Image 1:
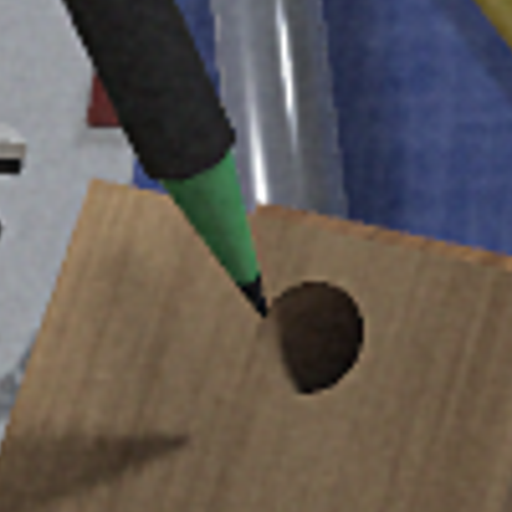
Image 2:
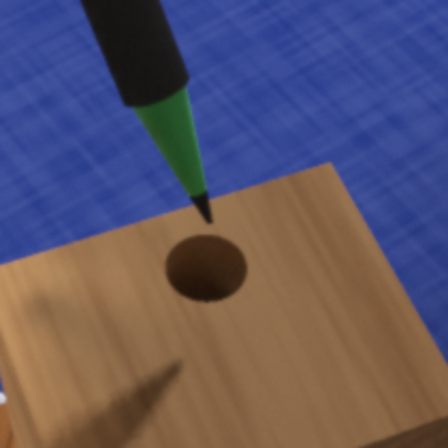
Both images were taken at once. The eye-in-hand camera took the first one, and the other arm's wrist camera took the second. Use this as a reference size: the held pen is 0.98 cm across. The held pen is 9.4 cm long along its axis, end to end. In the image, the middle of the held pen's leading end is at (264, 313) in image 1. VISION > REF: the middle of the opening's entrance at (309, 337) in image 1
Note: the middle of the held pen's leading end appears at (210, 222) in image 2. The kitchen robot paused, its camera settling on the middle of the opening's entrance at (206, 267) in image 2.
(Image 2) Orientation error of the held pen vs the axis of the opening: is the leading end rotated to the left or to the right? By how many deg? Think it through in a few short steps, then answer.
Leading end at (210, 222)
30 mm back along its center line: (133, 34)
If it were straight, that would be at (218, 79)
The difference has a component of 89.4 px to the left
At about 7.72 px/mm, that's 89.4 / 7.72 = 11.6 mm
Its tail end leans asin(11.6 / 30) = 23° that way, so its leading end points to the right
=> right, 23 deg
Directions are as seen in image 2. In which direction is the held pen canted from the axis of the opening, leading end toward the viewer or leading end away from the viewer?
toward
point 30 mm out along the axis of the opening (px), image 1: (190, 264)
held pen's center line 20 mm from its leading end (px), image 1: (194, 164)
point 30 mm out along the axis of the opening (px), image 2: (213, 140)
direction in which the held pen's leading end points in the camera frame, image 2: [0.36, 0.77, 0.53]
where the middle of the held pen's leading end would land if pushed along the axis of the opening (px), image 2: (207, 269)
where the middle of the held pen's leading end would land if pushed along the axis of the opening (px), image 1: (308, 340)
